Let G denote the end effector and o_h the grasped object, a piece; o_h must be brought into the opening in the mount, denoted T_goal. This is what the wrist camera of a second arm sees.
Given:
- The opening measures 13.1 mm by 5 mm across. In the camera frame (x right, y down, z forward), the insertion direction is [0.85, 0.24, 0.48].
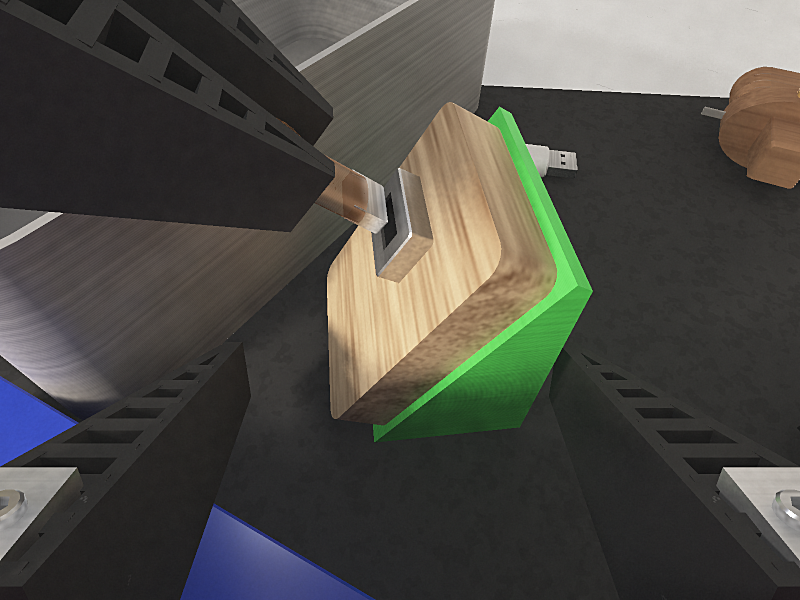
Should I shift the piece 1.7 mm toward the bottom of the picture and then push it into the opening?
No. Swing the piece's rear end 6 degrees toward the bottom of the picture and 4 degrees further from the camera, pivoting on its tip. Then make that move, and slide it straight in.

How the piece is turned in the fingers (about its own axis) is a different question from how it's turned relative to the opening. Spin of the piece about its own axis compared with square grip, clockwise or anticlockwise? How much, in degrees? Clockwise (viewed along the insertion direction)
0 degrees

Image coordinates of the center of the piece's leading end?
(380, 210)

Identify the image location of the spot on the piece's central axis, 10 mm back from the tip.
(344, 191)

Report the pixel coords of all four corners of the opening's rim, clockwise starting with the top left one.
(389, 194), (395, 233), (384, 247), (379, 209)

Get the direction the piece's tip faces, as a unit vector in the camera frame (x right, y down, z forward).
[0.78, 0.31, 0.54]

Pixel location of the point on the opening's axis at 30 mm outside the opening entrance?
(260, 173)

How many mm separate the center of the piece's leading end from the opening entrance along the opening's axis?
2.5 mm

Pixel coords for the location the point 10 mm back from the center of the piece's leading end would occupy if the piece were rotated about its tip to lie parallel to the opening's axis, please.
(341, 195)

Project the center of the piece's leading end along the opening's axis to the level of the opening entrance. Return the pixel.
(389, 213)

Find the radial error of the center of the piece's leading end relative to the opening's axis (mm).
1.7
